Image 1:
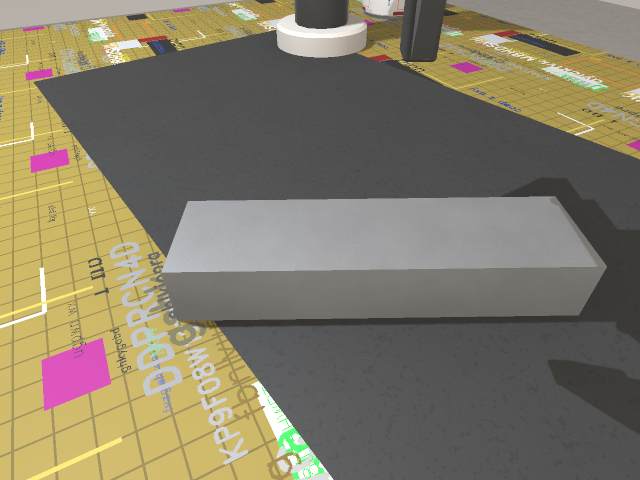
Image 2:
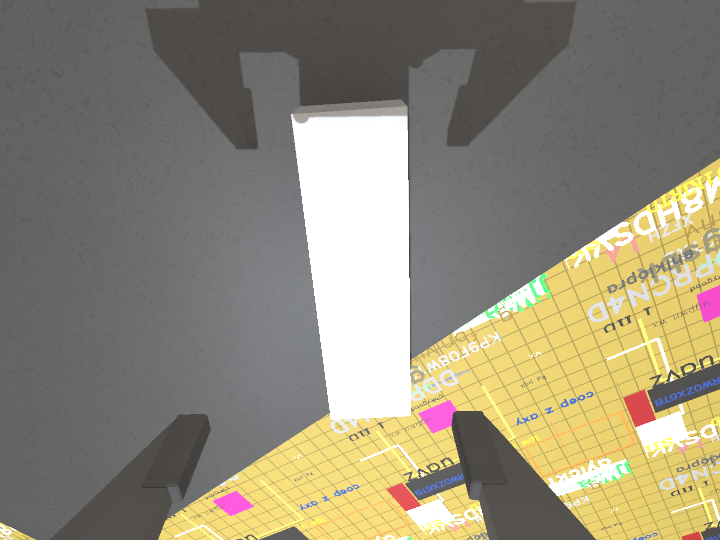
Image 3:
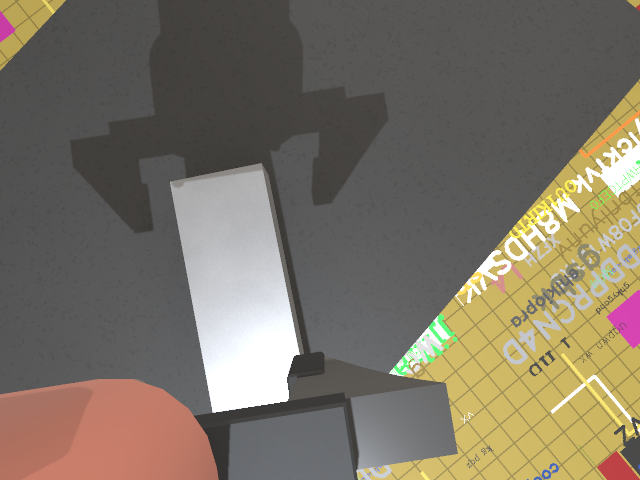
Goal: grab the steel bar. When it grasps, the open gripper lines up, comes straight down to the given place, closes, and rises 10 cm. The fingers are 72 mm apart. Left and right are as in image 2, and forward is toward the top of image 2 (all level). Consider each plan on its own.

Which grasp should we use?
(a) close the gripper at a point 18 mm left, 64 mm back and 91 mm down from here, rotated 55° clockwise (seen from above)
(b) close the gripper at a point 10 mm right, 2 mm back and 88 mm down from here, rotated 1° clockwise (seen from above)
(b)

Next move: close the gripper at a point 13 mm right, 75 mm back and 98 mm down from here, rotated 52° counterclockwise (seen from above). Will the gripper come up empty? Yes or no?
Yes

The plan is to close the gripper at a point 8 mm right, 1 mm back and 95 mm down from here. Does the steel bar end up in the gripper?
Yes.

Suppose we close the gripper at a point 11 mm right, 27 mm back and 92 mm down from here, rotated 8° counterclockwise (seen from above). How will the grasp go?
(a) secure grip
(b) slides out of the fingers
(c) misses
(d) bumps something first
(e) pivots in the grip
e

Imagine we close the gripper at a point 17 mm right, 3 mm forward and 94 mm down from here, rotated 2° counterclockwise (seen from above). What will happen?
It's held firmly, and lifts cleanly.

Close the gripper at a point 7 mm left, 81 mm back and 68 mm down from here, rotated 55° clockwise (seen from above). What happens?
The fingers miss it, and close on air.

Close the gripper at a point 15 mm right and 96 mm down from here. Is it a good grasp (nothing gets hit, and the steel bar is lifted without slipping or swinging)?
Yes.

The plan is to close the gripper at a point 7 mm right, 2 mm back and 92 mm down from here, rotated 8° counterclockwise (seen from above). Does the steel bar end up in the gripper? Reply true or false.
true

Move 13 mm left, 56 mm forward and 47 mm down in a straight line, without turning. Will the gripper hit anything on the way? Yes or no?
No

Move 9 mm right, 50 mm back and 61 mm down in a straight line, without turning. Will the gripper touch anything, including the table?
No.
